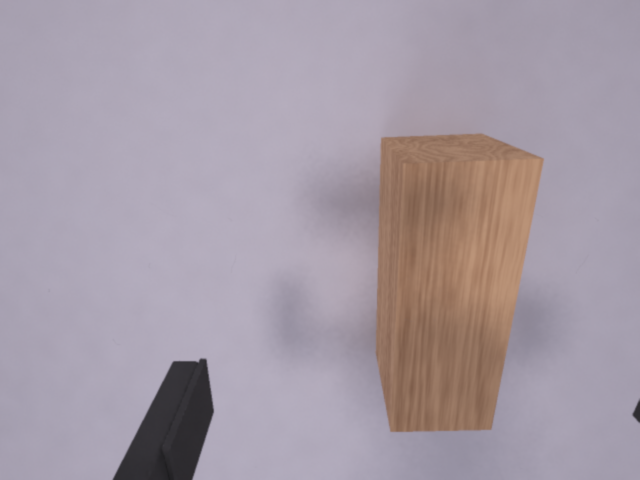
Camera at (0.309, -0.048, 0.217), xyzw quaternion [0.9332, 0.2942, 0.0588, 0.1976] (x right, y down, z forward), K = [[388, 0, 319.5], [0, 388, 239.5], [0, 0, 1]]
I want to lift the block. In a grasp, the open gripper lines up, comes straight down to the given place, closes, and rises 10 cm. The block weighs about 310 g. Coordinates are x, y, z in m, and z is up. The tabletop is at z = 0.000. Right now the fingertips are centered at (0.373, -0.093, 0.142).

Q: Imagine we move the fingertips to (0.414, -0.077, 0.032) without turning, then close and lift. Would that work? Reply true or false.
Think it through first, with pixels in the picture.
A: Open fingertips: (350, 244) and (559, 245)
Their height above the table: 0.032 m
Way in: clear.
The fingers overlap it by 0.033 m from their tips.
Width at the pads: 0.055 m
Once gripped, the pads press on it head-on.
Weight: about 310 g
Center of mass: (436, 283), 0.023 m horizontally from the middle of where it's gripped
The pads can hold that.
Answer: true

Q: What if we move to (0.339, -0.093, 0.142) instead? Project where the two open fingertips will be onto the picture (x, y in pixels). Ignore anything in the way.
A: (83, 321) and (550, 324)

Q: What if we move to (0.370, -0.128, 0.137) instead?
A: (149, 441) and (521, 444)
